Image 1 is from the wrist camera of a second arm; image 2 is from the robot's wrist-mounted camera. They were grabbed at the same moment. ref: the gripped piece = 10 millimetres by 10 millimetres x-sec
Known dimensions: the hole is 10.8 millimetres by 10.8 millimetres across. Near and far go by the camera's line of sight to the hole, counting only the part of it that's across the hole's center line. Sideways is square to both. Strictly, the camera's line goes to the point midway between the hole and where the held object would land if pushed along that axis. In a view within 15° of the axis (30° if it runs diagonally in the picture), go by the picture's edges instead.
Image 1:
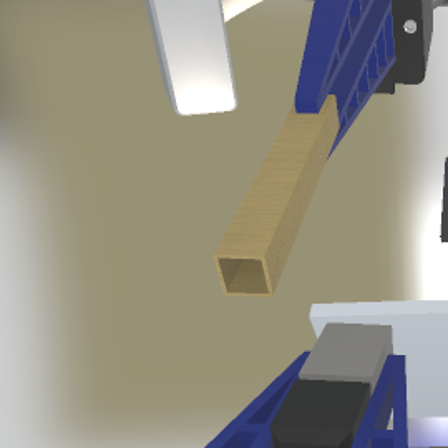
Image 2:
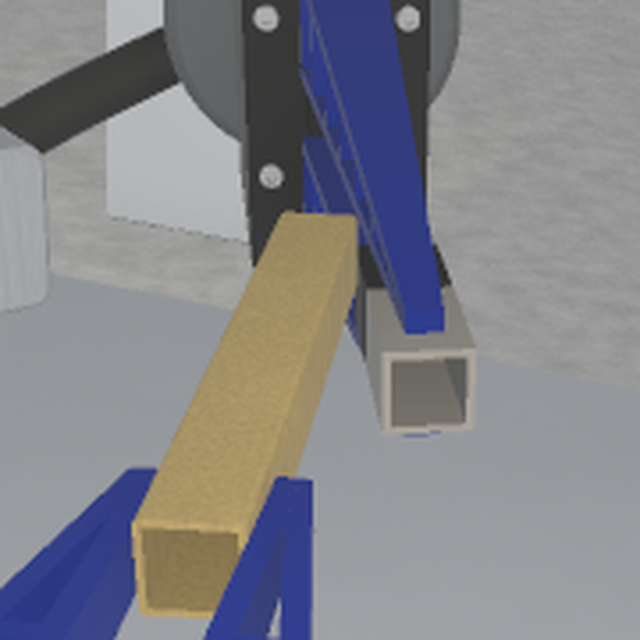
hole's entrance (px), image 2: (429, 392)
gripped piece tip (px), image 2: (319, 250)
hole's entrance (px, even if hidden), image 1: (361, 352)
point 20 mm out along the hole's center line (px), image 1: (379, 311)
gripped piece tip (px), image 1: (243, 276)
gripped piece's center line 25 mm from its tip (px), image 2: (289, 326)
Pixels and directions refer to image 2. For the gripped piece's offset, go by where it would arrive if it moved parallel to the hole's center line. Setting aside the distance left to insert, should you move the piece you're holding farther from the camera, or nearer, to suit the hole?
Farther
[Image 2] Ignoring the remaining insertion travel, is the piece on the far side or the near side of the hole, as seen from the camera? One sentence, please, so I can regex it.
It is on the near side.
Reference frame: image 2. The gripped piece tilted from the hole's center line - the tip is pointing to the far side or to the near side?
far side
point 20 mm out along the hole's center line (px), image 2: (451, 464)
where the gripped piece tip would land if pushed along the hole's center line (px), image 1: (241, 279)
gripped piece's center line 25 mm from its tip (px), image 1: (273, 211)
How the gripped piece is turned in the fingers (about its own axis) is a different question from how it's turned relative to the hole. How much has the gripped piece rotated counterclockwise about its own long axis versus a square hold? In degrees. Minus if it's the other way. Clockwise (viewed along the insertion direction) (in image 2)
0
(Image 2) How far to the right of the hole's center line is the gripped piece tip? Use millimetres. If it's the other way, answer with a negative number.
-9.4
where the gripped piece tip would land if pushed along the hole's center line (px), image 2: (318, 245)
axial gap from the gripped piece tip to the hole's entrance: 1.4 mm
